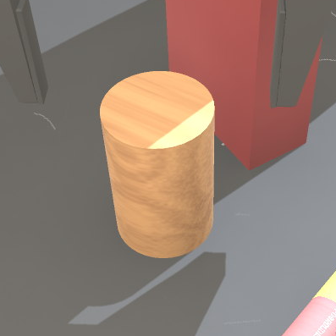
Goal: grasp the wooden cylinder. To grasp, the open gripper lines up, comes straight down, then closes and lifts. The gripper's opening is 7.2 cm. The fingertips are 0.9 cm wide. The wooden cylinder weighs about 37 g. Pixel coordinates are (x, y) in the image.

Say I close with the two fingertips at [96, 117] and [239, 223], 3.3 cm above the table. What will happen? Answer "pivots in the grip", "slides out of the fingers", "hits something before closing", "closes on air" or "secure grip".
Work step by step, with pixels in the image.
Way in: clear.
The fingers overlap it by 2.5 cm from their tips.
Width at the pads: 3.6 cm
Once gripped, the pads press on it head-on.
Weight: about 37 g
Center of mass: [161, 168], 0.2 cm horizontally from the middle of where it's gripped
The pads can hold that.
Answer: secure grip
